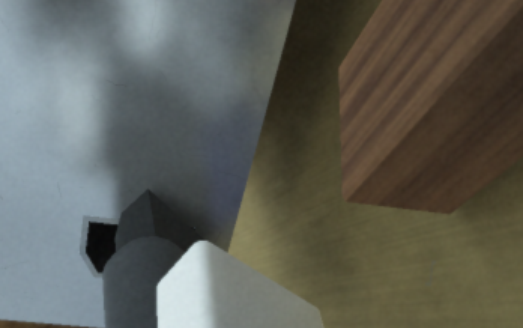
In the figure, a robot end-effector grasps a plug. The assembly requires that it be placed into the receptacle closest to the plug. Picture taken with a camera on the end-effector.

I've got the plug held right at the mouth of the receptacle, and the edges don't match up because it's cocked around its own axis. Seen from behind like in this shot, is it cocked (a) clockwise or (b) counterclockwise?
a
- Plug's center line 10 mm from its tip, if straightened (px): (164, 271)
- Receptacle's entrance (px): (135, 251)
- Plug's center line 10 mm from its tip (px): (166, 268)
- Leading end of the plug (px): (161, 239)
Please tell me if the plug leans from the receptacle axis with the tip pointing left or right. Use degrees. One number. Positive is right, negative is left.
-2.0
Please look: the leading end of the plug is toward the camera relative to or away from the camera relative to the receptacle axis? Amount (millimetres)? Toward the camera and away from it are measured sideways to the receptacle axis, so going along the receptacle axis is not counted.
4.3 mm toward
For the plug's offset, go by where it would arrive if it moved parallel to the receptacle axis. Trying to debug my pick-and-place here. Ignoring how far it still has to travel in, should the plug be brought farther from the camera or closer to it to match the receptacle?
Farther
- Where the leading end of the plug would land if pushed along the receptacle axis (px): (160, 231)
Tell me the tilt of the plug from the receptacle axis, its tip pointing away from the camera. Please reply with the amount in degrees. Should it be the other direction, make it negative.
3.2
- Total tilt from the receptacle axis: 3.8°
